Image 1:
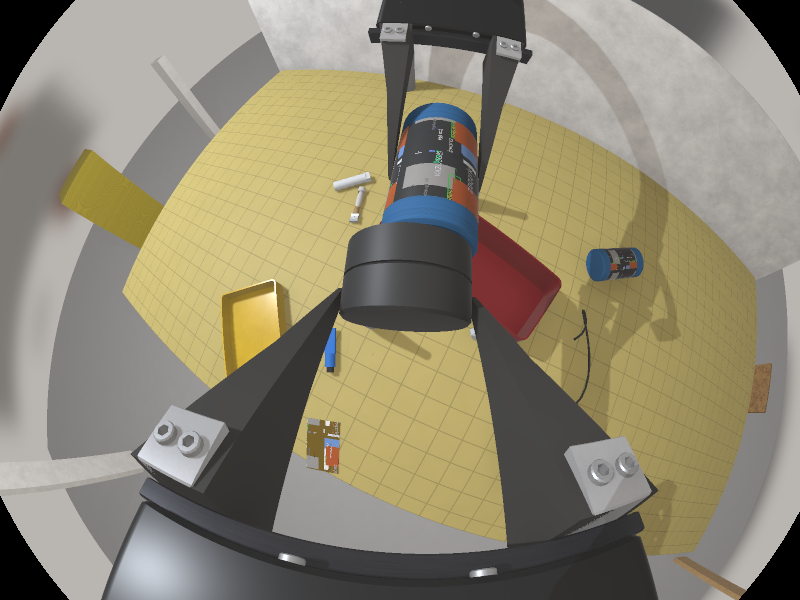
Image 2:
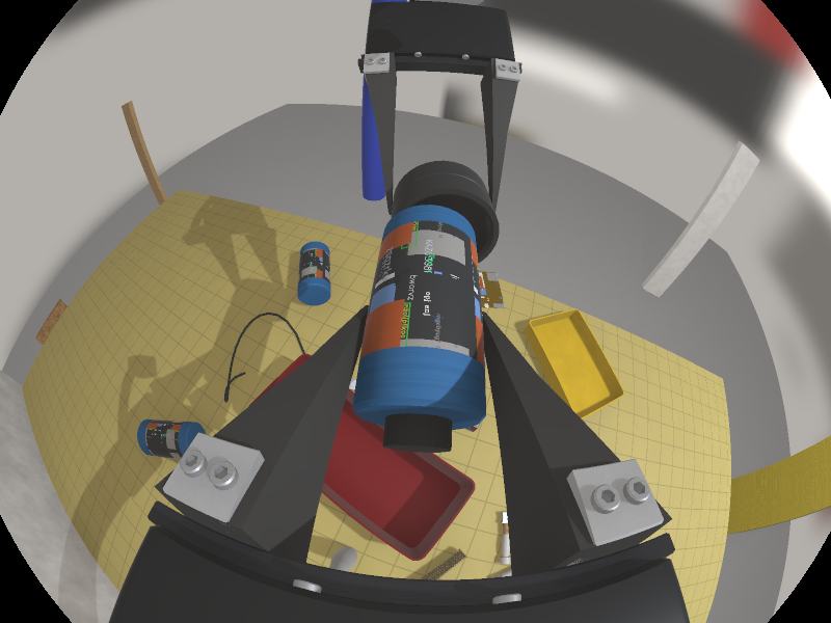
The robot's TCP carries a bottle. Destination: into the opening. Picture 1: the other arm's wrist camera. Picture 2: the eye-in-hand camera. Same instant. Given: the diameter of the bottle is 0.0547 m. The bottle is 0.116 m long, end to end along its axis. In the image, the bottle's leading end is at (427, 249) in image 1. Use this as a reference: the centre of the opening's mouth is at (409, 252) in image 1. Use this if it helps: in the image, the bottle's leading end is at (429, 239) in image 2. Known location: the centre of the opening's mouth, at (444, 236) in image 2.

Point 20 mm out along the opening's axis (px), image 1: (411, 220)
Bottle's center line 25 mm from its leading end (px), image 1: (431, 212)
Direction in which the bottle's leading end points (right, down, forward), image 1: [-0.13, 0.95, -0.28]
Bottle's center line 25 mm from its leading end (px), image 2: (427, 271)
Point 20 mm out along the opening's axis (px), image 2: (447, 258)
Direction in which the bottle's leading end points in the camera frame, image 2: [0.06, -0.85, 0.53]
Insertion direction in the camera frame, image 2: [-0.01, -0.82, 0.58]
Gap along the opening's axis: 3.0 mm
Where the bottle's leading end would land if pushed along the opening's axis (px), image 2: (429, 236)
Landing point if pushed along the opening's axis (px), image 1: (427, 254)
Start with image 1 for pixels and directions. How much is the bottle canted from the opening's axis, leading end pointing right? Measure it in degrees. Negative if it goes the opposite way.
-4
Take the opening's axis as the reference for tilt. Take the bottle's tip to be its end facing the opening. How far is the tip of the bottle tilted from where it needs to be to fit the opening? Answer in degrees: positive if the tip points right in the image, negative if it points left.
-4°
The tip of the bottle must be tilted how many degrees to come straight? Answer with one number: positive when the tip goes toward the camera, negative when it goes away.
-3°
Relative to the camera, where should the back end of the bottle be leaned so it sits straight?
Toward the camera
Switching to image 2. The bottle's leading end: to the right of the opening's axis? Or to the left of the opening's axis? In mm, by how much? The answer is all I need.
Left, 9.5 mm
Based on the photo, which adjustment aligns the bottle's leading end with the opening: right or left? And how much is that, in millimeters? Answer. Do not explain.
Right, 9.5 mm
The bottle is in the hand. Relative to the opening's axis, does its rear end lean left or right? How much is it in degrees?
Left, 4°
